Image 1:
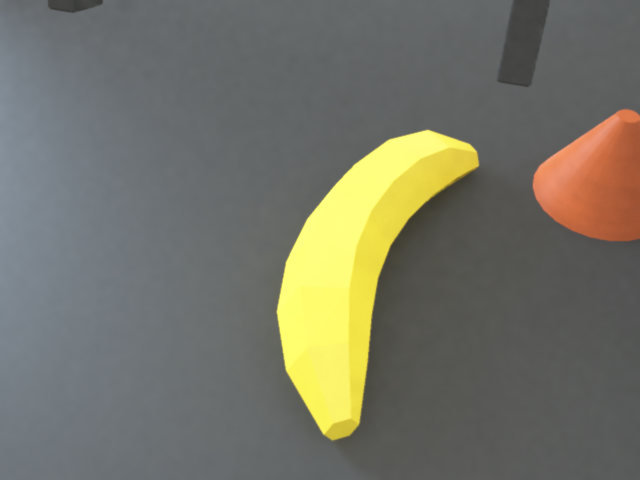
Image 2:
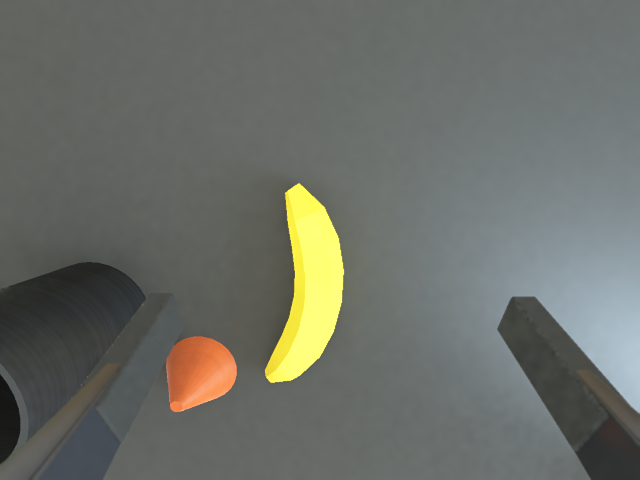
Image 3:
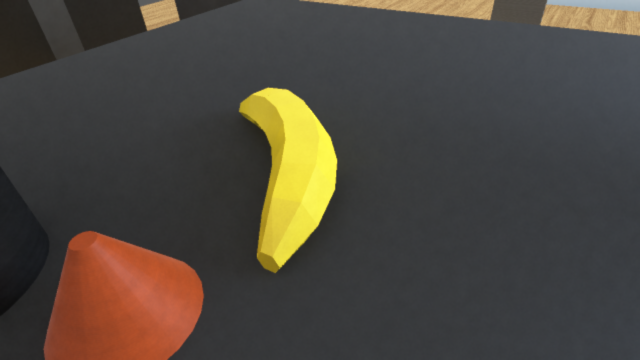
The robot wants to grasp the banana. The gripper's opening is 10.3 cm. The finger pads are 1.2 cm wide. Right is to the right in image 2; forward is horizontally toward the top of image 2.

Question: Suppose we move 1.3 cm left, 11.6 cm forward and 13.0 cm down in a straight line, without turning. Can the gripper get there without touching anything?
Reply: No.
